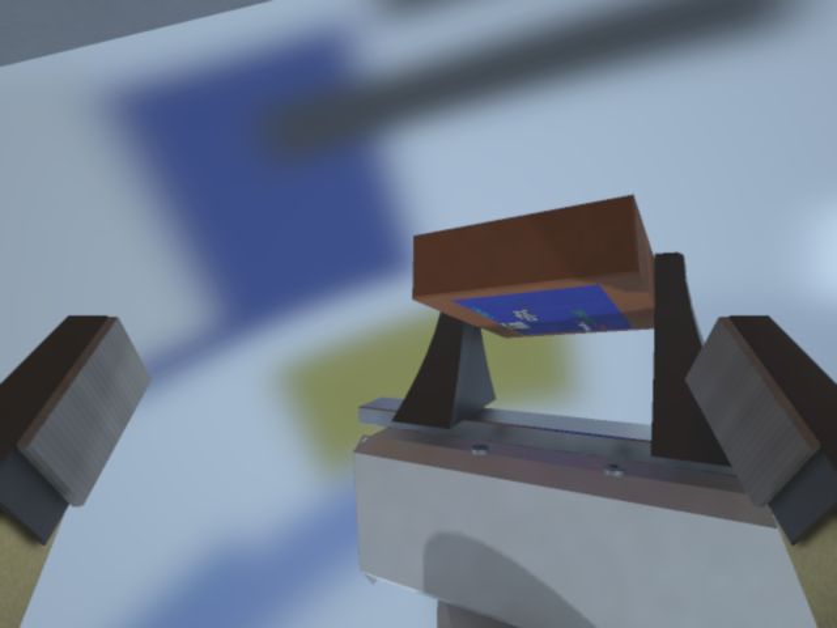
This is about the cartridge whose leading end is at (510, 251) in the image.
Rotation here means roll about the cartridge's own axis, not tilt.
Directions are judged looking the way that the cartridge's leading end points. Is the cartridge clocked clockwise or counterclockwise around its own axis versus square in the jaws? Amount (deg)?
Clockwise, 4.8 deg
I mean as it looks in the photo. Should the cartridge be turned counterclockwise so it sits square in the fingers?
No
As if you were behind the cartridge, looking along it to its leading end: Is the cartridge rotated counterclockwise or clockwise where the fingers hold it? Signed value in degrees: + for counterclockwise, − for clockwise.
-4.8
